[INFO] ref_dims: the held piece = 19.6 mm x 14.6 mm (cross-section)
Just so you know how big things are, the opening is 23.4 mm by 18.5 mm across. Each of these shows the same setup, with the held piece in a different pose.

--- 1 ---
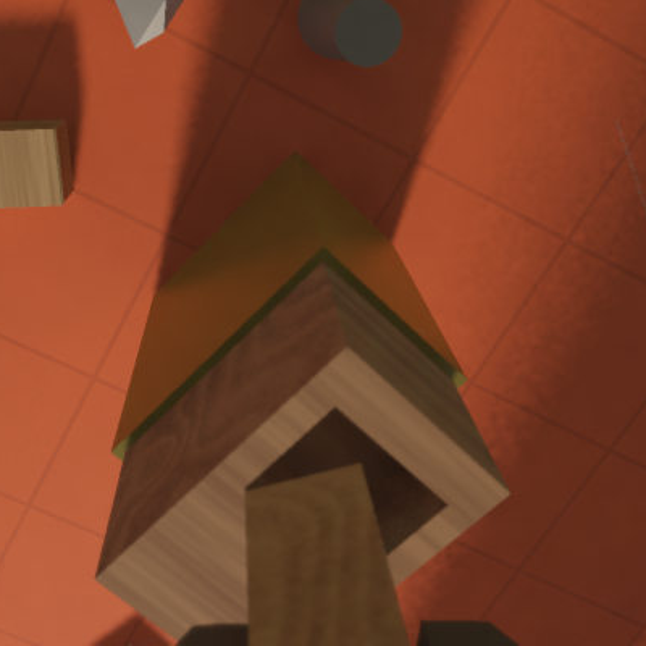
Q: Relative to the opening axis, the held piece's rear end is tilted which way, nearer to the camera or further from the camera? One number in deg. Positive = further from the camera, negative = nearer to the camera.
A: 1

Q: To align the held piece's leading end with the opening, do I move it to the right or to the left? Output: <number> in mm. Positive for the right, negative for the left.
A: 4.3

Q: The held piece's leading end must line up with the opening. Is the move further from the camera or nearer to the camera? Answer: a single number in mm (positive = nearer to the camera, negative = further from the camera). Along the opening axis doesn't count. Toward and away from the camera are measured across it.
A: -5.0
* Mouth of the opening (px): [346, 497]
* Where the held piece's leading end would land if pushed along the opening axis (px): [312, 472]

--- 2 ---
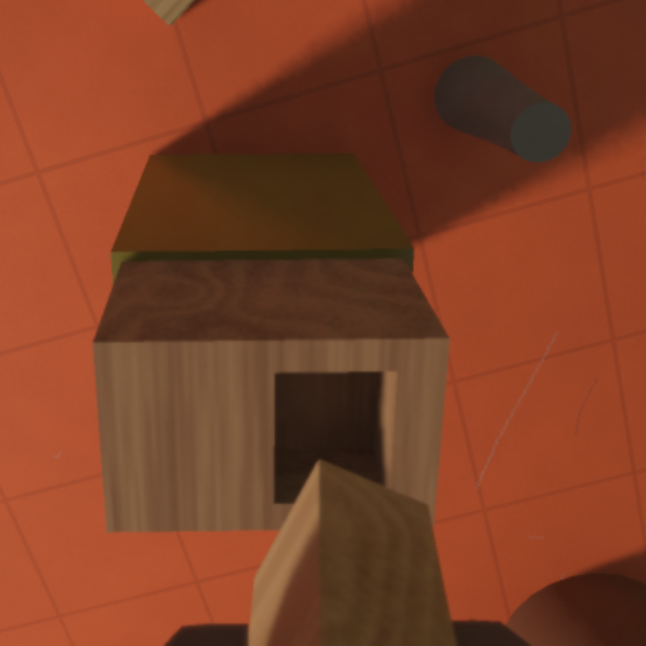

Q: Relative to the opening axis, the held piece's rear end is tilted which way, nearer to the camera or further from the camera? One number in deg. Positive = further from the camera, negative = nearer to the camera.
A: -1

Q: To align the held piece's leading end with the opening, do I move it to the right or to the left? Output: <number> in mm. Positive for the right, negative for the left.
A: 2.0

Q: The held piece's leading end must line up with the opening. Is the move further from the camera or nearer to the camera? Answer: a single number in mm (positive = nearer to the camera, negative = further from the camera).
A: -1.8
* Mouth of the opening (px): [333, 439]
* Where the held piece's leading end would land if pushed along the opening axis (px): [319, 432]

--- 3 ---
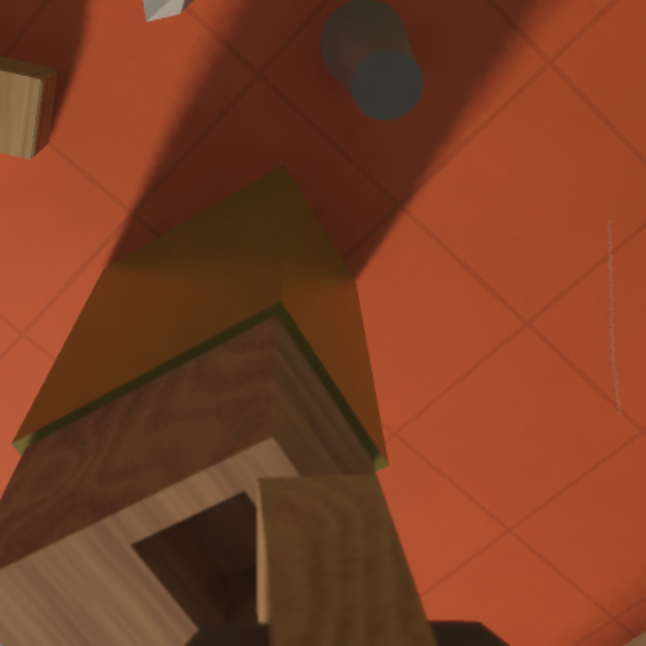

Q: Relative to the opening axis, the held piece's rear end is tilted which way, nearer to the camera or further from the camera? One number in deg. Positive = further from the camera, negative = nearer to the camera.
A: -3

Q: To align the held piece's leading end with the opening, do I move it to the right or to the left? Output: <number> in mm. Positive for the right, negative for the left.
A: -10.8

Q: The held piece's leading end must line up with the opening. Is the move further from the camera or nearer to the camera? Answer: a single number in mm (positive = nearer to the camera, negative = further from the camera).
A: -11.8
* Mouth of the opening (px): [232, 578]
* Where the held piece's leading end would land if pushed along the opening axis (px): [313, 512]
